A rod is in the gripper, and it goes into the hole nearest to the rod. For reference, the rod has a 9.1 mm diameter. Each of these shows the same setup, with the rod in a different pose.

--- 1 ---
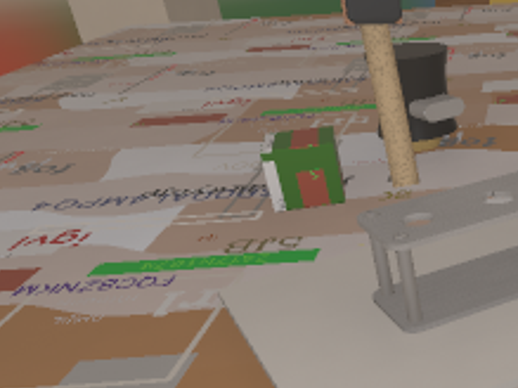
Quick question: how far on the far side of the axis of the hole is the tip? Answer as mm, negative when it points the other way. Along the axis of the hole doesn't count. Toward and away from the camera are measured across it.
10.5
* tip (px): (406, 185)
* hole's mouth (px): (418, 219)
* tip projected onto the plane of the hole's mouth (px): (410, 209)

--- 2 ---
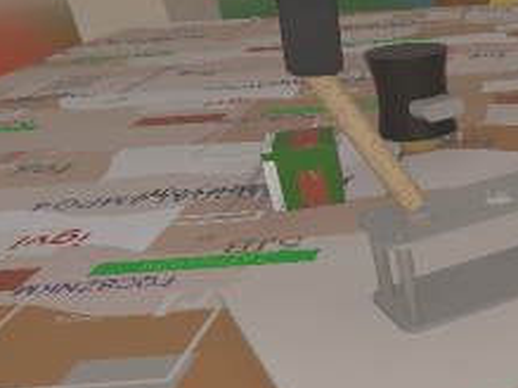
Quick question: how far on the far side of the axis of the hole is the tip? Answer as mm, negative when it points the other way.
1.5
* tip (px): (417, 208)
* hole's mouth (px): (418, 219)
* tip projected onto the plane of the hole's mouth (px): (419, 217)

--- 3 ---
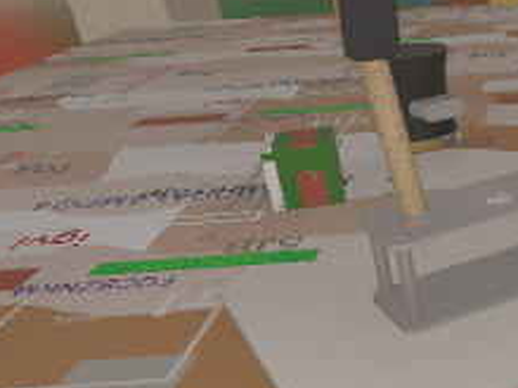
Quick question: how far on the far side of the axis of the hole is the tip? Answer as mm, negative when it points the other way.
2.0
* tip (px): (415, 213)
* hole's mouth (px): (418, 219)
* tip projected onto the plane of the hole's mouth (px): (415, 217)

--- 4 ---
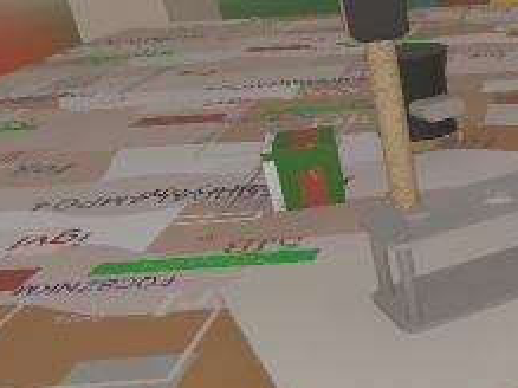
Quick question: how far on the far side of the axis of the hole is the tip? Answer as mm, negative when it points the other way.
-0.4
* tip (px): (406, 203)
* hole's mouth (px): (418, 219)
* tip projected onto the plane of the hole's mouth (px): (409, 221)

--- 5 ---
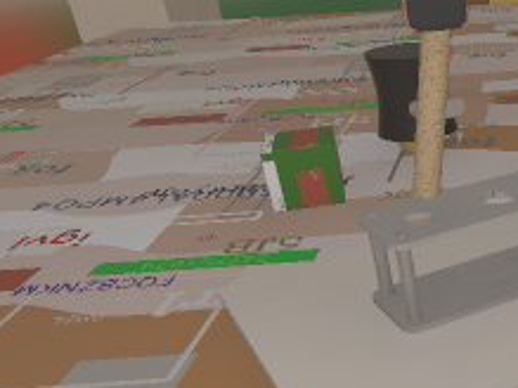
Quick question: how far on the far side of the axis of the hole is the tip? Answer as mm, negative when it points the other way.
1.0
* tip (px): (426, 193)
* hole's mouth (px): (418, 219)
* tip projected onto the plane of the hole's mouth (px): (430, 216)
